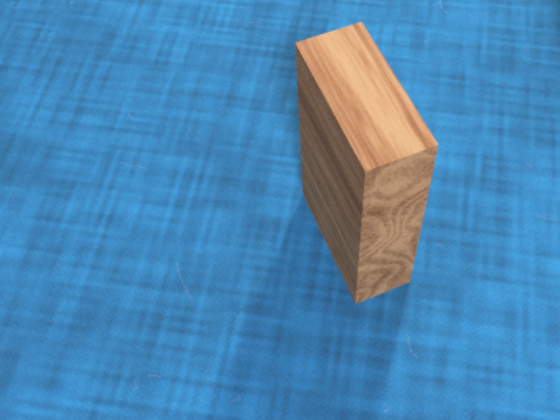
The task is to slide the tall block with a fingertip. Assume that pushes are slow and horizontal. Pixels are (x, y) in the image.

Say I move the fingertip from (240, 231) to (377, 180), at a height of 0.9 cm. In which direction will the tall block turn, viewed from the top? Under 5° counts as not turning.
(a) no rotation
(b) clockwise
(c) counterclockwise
b

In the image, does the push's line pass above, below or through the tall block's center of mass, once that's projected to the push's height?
Above it

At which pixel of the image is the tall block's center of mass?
(358, 174)
